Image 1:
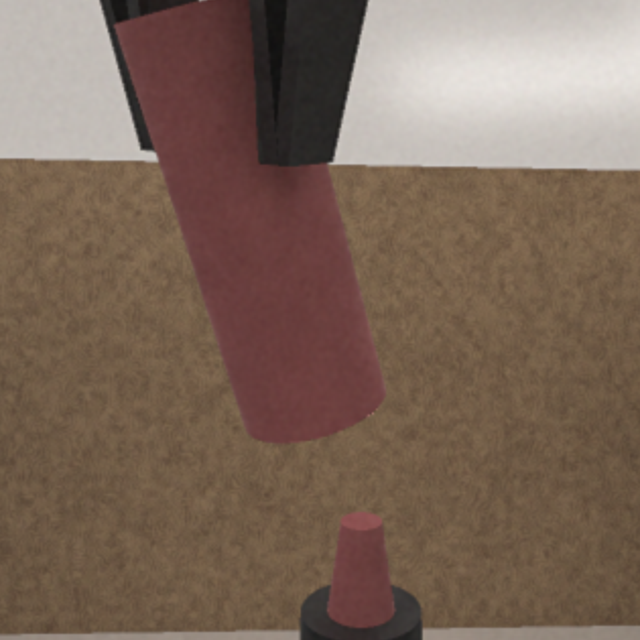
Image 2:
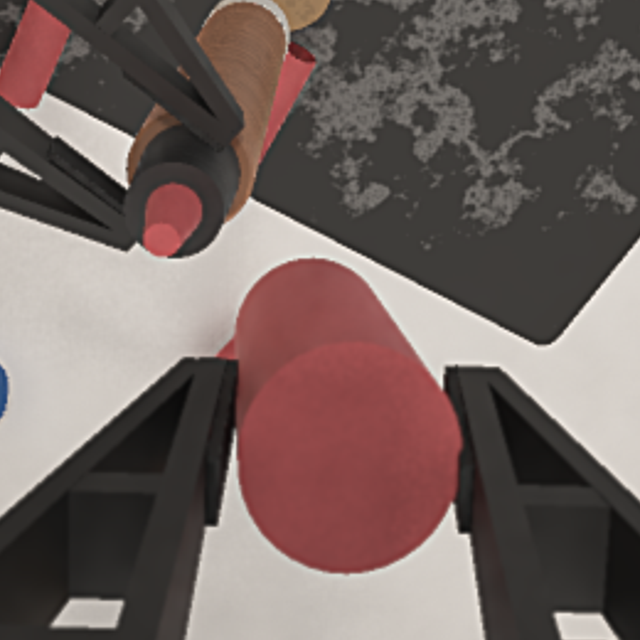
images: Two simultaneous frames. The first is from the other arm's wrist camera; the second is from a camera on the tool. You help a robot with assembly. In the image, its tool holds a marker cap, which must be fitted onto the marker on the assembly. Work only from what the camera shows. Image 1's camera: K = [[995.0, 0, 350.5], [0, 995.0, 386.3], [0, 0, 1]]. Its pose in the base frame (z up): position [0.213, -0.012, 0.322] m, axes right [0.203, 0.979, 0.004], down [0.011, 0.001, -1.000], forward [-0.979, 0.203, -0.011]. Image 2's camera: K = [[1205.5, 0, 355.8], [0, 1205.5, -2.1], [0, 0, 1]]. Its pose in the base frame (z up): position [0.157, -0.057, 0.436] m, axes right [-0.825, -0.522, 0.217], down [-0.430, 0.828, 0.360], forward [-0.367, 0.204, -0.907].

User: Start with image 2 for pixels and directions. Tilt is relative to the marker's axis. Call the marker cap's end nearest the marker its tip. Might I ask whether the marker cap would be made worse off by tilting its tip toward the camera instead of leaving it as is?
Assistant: No
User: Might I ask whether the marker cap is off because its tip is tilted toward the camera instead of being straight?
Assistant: No
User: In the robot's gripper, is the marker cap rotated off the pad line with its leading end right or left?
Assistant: left
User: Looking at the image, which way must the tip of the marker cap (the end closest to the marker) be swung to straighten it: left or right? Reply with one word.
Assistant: right
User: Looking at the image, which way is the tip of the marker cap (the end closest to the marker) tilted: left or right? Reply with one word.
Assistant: left
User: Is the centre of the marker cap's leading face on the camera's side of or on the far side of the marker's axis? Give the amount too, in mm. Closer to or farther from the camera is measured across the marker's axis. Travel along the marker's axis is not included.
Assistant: far side, 5 mm
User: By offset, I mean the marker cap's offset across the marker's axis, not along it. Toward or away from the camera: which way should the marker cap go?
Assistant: Toward the camera
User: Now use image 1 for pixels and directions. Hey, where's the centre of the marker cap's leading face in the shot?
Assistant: (315,409)
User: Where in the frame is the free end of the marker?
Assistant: (361,521)
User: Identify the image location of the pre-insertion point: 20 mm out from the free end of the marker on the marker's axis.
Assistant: (362,338)
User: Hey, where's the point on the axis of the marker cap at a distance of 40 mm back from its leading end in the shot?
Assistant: (220,82)
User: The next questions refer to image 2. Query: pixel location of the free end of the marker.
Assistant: (161,240)
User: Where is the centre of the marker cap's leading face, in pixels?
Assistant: (310,333)
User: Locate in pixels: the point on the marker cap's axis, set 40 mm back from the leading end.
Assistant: (340,427)
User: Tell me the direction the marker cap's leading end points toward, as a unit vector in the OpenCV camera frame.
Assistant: [-0.10, 0.07, 0.99]
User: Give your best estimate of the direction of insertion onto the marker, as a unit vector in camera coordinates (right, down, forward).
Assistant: [-0.01, -0.17, 0.99]
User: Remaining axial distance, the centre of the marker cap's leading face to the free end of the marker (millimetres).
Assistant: 6 mm
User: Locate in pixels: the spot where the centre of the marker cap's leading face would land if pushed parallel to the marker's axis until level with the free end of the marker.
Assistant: (311,313)
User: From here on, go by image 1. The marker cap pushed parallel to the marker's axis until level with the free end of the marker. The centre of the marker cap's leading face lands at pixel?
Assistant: (316,452)
